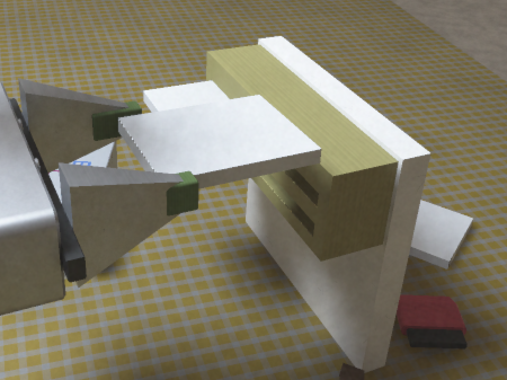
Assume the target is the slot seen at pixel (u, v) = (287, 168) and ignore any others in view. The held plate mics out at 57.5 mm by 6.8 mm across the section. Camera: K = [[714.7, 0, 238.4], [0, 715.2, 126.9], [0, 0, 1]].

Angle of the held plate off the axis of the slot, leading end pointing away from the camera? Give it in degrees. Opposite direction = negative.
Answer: 0.0
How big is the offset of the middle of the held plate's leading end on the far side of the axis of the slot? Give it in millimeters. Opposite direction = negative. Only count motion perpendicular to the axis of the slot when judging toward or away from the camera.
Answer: -30.5
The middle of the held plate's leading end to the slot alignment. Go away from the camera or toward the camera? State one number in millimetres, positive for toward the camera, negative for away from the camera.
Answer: -30.5
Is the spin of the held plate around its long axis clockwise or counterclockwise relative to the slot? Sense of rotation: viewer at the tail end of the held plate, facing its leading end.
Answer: Counterclockwise
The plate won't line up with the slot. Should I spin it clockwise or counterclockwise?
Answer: Spin it 2.6° clockwise.
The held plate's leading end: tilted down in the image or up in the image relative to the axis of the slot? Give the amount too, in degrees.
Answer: 0.0°
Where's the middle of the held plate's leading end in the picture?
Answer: [288, 126]
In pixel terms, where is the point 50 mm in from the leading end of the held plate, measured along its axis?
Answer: [183, 146]
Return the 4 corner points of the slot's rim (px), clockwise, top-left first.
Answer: [261, 133], [318, 193], [316, 207], [260, 146]
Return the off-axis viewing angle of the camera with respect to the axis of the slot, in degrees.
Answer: 63.8°
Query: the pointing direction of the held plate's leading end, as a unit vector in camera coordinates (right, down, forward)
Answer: [0.91, -0.16, 0.39]
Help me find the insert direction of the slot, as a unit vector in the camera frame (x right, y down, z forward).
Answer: [0.91, -0.16, 0.39]
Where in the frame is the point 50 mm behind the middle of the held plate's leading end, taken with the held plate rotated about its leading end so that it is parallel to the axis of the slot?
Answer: [183, 146]
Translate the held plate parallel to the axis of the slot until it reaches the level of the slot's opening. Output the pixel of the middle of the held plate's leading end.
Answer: [308, 122]
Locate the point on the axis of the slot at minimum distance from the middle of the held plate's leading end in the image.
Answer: [268, 172]
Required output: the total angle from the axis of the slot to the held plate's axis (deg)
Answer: 0.0°
